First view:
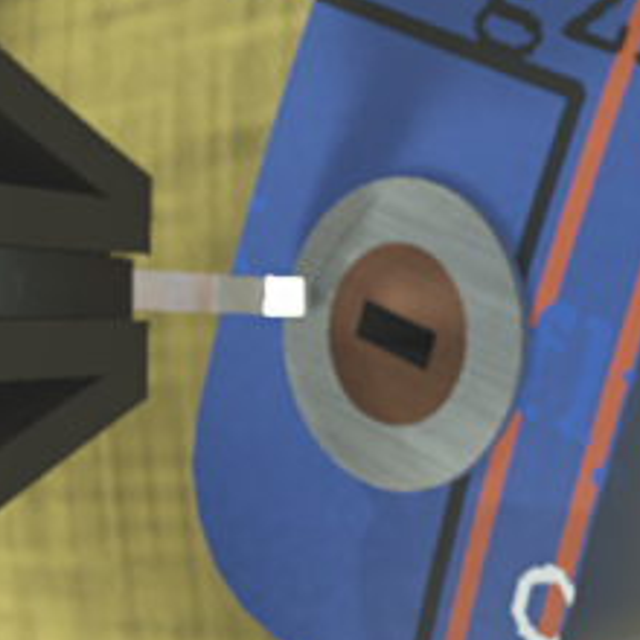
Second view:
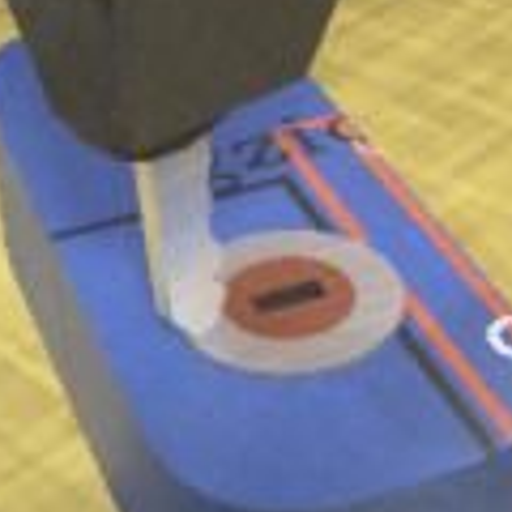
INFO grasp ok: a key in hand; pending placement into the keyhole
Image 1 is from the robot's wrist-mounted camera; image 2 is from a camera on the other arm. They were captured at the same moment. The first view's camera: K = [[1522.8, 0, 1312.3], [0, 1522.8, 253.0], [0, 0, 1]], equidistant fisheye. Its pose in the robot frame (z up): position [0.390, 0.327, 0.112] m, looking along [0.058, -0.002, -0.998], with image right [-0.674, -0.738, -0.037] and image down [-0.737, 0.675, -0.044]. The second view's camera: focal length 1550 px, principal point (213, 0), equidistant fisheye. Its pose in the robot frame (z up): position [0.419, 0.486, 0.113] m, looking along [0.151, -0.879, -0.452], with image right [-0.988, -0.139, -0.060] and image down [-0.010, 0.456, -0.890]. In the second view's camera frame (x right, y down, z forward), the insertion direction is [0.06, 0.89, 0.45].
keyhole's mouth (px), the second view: (288, 297)
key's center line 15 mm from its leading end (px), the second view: (178, 189)
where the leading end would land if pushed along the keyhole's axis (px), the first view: (301, 297)
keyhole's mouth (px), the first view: (395, 334)

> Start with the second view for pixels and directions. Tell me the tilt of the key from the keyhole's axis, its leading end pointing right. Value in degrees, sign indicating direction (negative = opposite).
+2

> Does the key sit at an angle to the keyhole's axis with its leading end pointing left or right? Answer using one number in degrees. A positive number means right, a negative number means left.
+2
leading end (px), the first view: (299, 297)

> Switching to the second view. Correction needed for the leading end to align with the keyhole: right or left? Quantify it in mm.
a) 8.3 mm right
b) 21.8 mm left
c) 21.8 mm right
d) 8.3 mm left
a

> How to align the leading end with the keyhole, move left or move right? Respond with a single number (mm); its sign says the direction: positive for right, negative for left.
+8.3

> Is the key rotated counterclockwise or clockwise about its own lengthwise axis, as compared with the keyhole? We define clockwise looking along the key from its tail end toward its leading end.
counterclockwise

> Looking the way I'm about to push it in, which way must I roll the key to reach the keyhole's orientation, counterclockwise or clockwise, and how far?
Clockwise, 19°.
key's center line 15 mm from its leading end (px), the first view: (149, 290)

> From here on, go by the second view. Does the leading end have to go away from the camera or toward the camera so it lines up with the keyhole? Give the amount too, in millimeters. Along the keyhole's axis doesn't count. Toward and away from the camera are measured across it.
3.6 mm away
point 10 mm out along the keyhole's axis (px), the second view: (284, 206)
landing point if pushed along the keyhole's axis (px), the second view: (197, 327)
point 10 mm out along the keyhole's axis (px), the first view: (304, 334)
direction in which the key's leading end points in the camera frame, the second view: [0.10, 0.88, 0.47]
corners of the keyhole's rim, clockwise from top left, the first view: (365, 297), (437, 333), (426, 371), (355, 335)
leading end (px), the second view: (197, 325)
